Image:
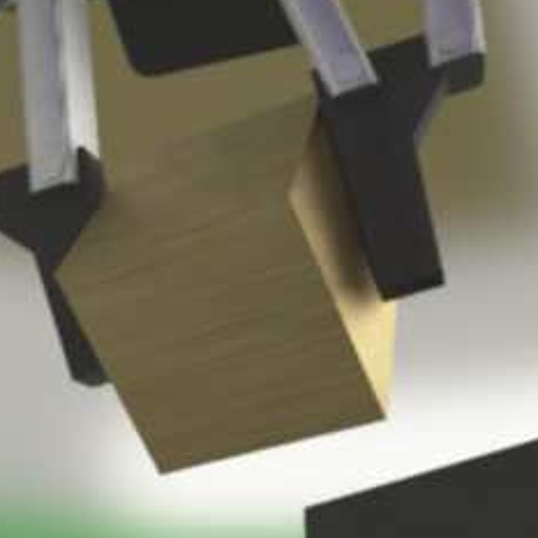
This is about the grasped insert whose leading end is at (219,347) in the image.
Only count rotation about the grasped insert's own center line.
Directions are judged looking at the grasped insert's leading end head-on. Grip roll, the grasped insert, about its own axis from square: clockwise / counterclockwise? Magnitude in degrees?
counterclockwise, 5°
